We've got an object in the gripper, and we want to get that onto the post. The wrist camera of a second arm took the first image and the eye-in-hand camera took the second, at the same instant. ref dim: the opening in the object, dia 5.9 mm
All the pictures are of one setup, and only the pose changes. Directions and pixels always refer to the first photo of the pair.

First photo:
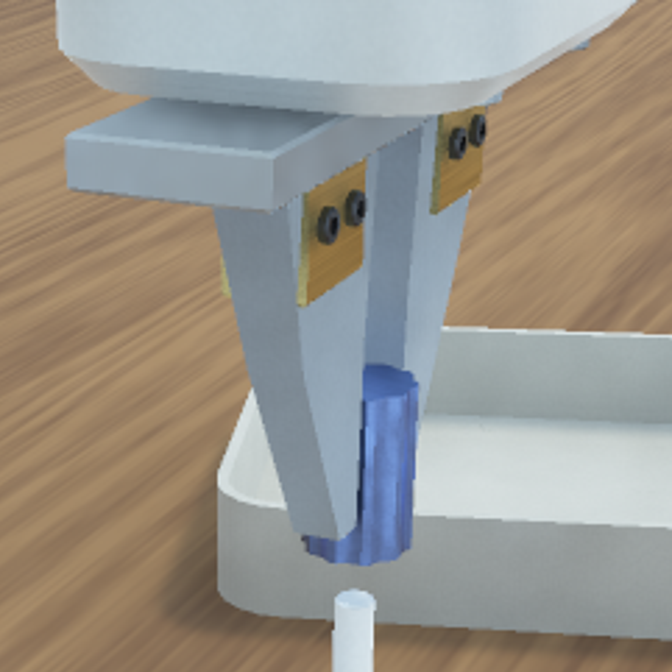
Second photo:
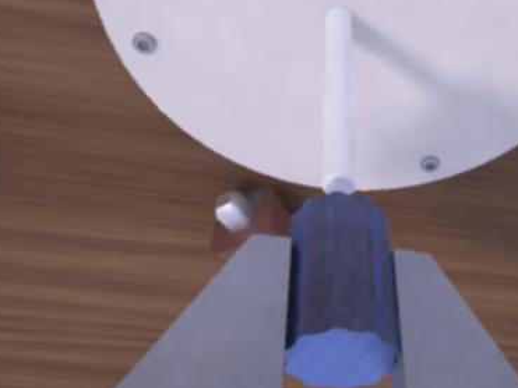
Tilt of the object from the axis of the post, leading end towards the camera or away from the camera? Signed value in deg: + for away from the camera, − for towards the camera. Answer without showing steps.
0

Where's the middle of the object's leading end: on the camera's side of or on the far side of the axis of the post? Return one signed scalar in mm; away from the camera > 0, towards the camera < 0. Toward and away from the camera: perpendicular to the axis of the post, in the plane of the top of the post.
0

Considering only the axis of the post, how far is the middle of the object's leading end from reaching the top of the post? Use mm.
8 mm

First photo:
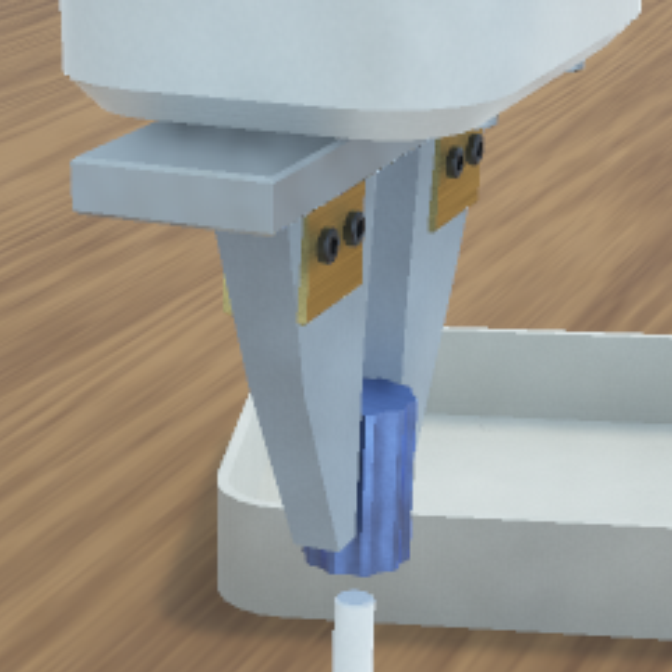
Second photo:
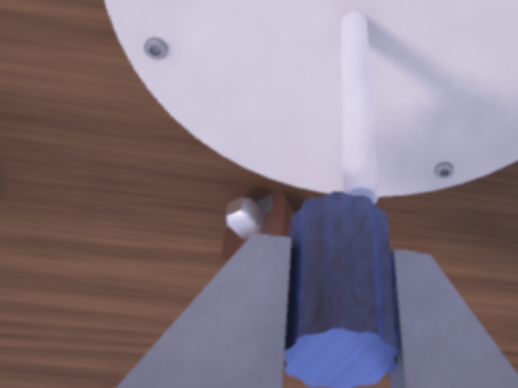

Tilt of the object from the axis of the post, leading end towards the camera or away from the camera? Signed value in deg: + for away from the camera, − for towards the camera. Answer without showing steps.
0

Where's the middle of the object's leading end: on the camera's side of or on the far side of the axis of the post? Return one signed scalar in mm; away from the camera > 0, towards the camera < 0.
3

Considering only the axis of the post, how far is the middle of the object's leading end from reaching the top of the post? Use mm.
5 mm

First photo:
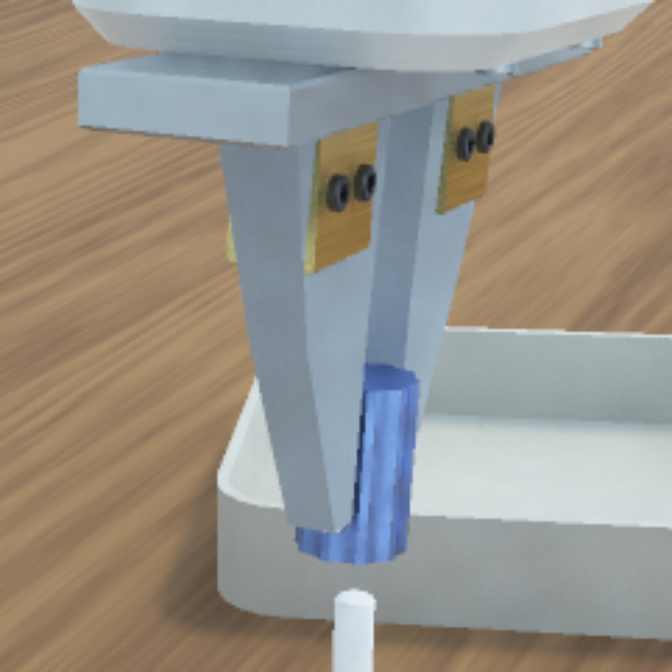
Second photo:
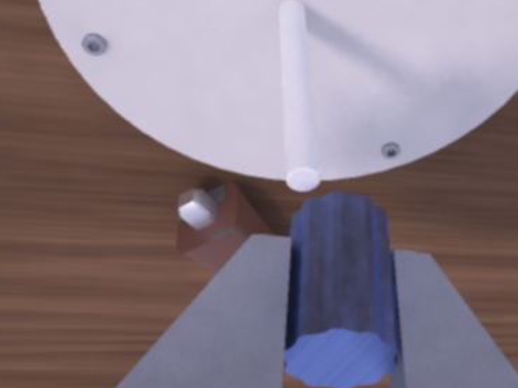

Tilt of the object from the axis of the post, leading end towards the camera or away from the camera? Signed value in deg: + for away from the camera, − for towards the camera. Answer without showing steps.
-4

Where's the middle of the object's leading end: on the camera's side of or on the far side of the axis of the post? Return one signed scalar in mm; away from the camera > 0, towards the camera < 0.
-5

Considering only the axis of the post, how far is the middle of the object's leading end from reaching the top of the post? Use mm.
10 mm

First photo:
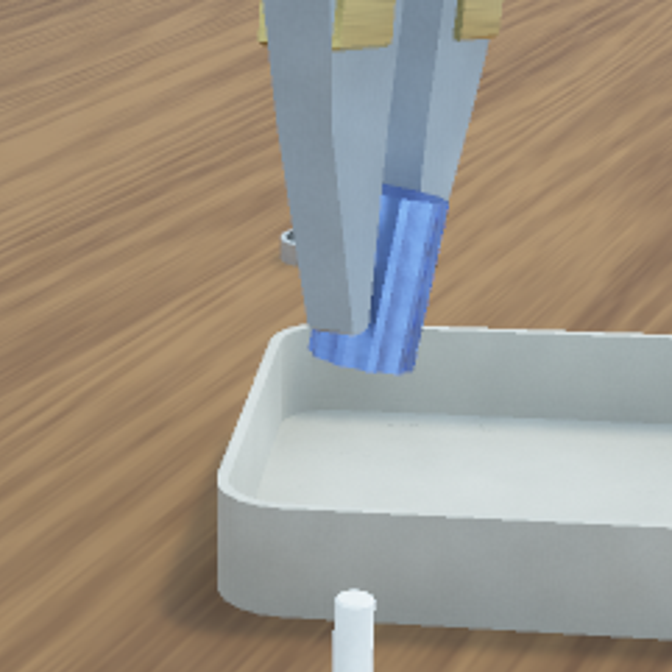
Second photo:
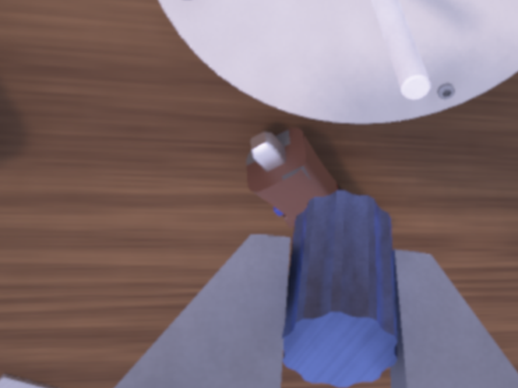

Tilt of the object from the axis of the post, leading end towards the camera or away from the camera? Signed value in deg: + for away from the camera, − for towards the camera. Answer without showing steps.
-8

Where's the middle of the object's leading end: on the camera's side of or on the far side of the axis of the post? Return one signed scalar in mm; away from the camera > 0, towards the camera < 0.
18

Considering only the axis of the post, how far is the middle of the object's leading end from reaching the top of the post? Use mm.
28 mm

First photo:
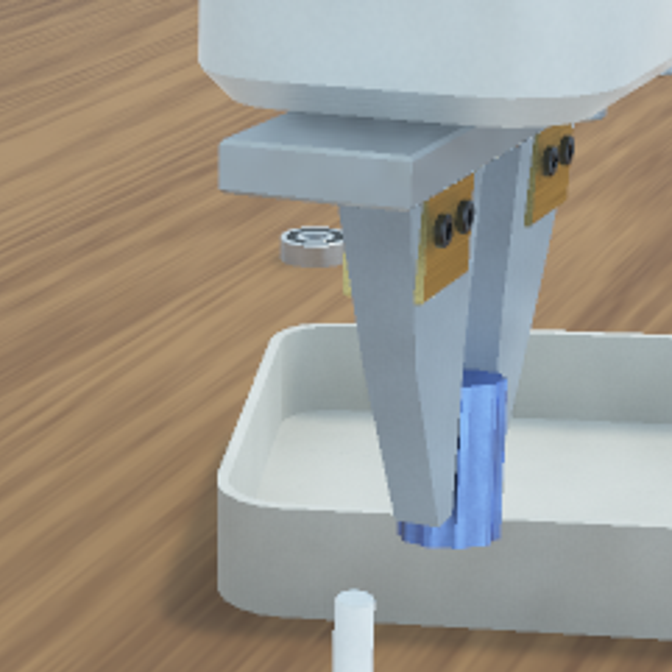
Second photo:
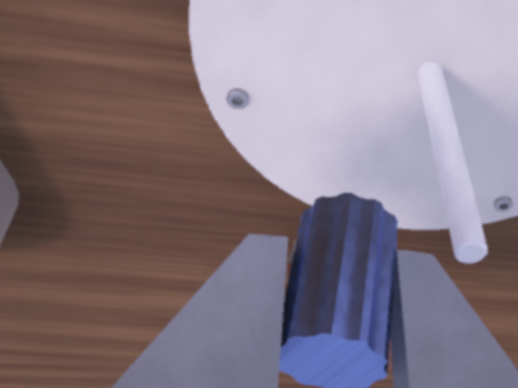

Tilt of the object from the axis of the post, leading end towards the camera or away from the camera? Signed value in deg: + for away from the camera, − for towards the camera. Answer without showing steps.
-9

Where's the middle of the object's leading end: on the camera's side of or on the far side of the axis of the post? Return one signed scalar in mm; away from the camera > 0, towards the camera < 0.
19

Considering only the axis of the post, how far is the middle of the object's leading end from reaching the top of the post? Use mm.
2 mm
